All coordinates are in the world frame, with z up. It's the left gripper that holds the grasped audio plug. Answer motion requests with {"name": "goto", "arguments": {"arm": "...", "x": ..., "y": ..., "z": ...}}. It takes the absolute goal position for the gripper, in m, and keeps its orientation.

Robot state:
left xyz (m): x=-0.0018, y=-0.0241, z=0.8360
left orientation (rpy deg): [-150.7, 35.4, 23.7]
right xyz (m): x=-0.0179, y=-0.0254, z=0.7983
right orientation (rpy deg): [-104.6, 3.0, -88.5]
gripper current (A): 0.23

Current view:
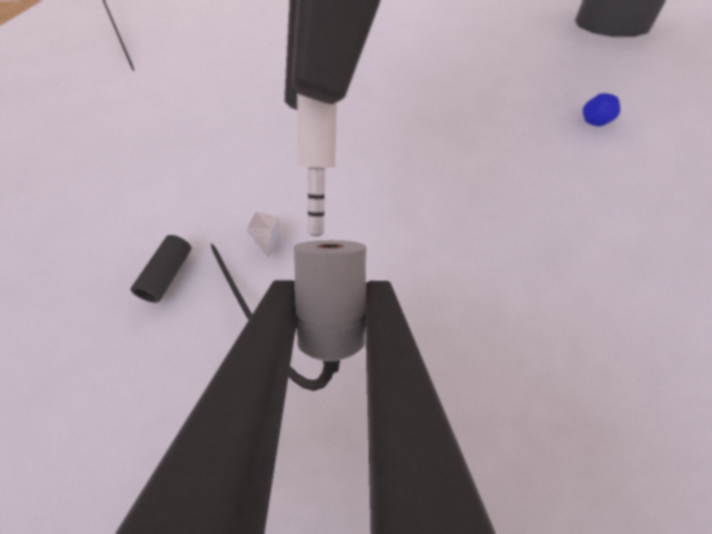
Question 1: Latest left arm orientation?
[-150.7, 35.4, 23.7]

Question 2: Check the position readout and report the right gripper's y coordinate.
-0.0254 m

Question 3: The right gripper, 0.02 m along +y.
{"name": "goto", "arguments": {"arm": "right", "x": -0.0179, "y": -0.0054, "z": 0.7983}}
